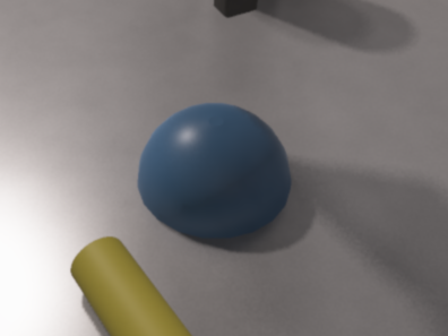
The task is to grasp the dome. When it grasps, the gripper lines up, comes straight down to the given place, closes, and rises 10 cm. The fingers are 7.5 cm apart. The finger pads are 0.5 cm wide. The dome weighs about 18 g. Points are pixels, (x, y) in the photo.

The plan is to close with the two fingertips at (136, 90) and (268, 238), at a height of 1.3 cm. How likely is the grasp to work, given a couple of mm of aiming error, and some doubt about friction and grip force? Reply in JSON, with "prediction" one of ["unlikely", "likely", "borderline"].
{"prediction": "borderline"}
